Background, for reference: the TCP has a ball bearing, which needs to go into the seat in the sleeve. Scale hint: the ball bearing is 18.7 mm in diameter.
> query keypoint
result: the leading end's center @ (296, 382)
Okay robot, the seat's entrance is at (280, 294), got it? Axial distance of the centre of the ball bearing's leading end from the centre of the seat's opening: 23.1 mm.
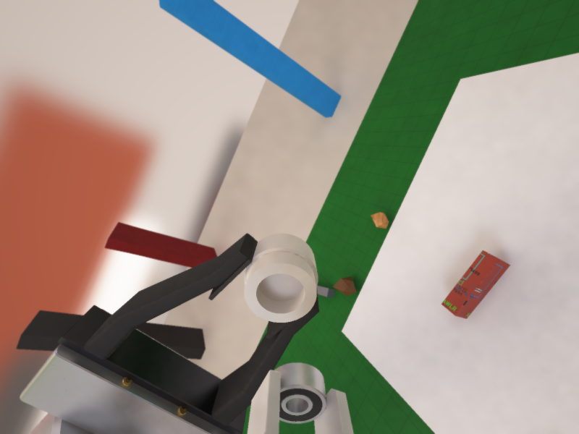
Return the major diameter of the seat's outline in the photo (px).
49

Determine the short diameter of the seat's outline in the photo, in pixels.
40

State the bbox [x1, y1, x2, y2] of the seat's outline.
[256, 273, 304, 313]

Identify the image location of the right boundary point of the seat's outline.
(304, 294)

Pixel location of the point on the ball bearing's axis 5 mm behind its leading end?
(296, 397)

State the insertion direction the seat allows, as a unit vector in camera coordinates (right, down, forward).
[0.00, -0.36, 0.93]

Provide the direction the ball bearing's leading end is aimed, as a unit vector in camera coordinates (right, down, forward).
[0.00, -0.38, 0.93]

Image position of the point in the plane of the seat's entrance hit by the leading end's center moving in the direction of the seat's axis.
(294, 329)

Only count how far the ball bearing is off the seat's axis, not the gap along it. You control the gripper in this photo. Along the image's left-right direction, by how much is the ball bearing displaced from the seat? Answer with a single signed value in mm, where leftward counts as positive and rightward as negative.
-5.8 mm

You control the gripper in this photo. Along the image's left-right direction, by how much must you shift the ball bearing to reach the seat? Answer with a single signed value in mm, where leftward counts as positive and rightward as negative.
+5.8 mm

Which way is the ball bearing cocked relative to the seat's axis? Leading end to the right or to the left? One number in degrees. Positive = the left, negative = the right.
0

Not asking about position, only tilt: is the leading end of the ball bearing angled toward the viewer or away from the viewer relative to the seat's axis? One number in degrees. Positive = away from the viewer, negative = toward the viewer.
-1

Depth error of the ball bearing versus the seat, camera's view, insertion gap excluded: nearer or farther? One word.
farther

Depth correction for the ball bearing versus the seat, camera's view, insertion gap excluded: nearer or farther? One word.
nearer

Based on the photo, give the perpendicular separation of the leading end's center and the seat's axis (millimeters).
19.1
